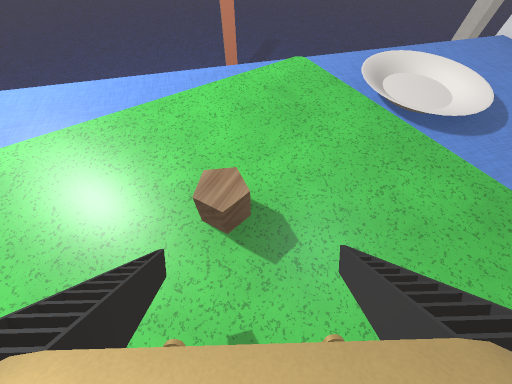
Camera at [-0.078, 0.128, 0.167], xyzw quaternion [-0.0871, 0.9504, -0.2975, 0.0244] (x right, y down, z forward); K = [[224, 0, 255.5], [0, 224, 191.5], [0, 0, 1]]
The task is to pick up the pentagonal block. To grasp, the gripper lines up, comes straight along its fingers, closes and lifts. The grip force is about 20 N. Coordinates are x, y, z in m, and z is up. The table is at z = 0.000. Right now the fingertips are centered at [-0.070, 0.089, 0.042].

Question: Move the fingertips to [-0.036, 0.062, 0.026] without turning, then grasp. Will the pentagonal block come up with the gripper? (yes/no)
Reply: no

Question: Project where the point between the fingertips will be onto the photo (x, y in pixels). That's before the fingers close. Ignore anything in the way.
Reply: [213, 221]

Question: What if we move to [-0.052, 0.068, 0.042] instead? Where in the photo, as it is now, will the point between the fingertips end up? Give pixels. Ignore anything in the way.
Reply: [231, 222]

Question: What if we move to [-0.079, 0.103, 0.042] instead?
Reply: [263, 290]

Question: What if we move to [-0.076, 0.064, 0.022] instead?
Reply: [267, 236]
